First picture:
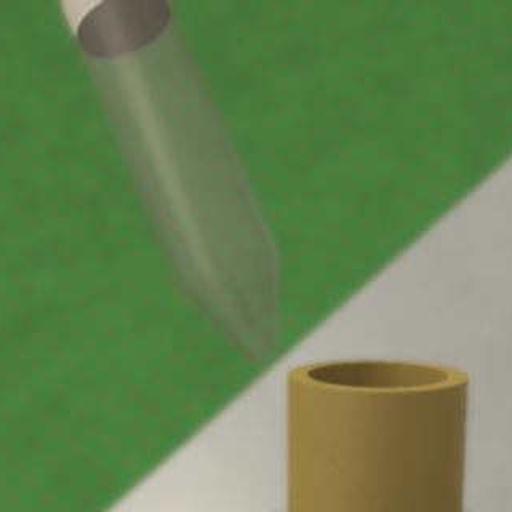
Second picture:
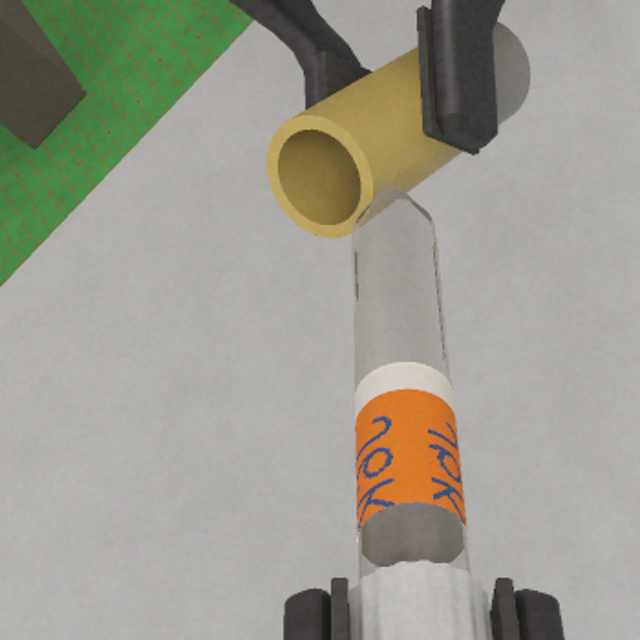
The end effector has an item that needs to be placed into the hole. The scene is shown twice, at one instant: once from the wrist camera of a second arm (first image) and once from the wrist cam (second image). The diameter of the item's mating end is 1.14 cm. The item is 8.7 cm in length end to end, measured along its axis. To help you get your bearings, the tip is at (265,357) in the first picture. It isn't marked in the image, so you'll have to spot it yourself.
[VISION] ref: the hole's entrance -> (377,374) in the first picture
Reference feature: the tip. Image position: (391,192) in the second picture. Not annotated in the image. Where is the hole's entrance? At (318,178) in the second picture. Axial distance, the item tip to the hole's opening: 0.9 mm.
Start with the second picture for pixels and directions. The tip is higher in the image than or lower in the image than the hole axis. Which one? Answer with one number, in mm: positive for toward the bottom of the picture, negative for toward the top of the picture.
7.4

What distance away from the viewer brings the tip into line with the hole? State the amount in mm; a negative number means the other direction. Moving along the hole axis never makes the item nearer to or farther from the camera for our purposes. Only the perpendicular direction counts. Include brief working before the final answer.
The second picture: tip at (391,192), hole at (318,178)
The first picture: tip at (265,357), hole at (377,374)
Let g be the gap along the axis, d the offset away from the second picture's camera, and s the offset downward in the second picture
s ≈ 7.4 mm
In the second picture it looks -7.6 mm out along the axis: 0.63 g + 0.77 d - 0.03 s = -7.6
In the first picture it looks 1.6 mm out along the axis: 0.98 g + 0.05 d + 0.17 s = 1.6
Solving: g = 0.9 mm, d = -10.3 mm
So: 10.3

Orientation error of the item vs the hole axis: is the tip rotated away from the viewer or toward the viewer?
Away

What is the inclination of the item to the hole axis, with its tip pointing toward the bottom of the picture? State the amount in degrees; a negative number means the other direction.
-27
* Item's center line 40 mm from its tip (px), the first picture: (132,46)
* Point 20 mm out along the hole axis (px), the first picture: (381,174)
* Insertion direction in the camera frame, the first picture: [0.00, 0.97, 0.23]
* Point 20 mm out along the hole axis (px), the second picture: (239,229)
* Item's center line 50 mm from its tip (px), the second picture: (406,442)
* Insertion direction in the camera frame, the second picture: [0.53, -0.52, 0.67]
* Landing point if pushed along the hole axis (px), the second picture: (394,190)
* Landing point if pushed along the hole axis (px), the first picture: (265,365)
